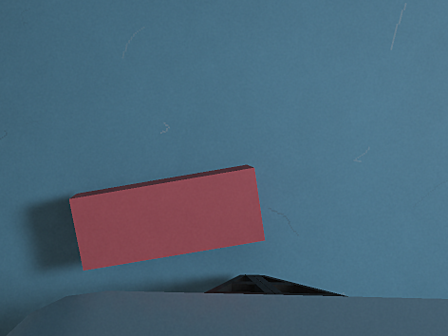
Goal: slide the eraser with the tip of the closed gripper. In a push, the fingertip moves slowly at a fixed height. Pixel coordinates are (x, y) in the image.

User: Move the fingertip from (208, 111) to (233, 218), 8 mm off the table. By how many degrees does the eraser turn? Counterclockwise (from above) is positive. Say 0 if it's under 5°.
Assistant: -33
